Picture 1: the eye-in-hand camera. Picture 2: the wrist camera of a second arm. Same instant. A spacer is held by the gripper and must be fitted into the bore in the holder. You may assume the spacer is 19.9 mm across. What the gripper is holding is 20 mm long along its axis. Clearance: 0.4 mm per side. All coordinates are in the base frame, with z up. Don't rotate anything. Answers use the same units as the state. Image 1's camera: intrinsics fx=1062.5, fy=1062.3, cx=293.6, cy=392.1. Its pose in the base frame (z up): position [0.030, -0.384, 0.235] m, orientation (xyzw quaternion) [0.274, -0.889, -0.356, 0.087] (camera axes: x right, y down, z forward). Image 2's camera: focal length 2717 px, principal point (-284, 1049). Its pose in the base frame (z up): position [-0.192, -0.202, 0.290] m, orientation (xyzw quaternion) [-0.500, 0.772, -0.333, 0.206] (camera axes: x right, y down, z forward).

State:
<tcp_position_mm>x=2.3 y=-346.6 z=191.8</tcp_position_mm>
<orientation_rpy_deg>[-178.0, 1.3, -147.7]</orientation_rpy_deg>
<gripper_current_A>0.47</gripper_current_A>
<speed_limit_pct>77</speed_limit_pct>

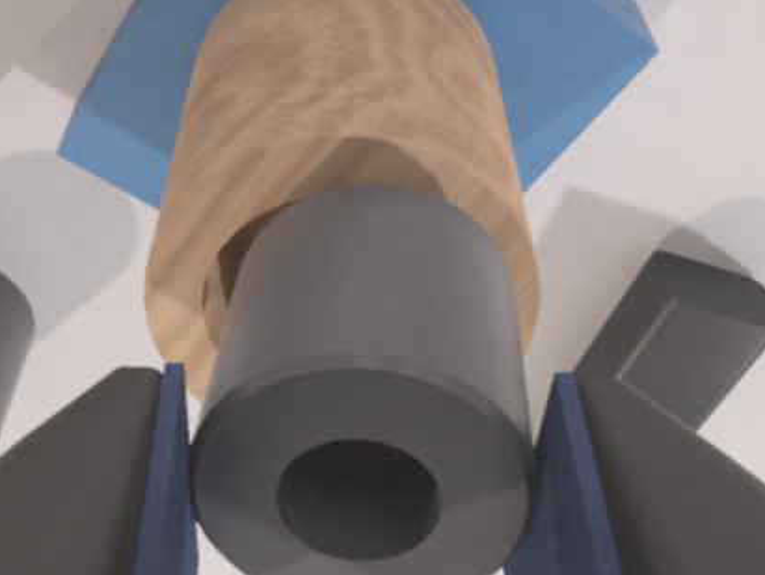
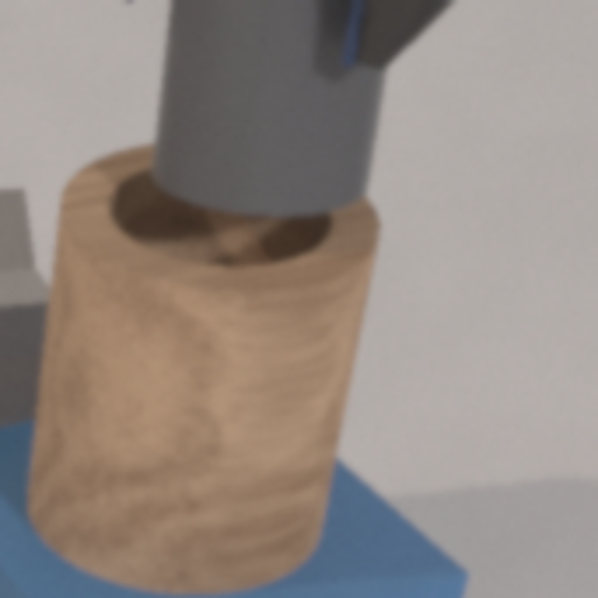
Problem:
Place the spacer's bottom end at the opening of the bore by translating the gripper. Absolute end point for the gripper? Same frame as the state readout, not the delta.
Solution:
x=2.8 y=-343.1 z=188.8
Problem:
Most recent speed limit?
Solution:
77%
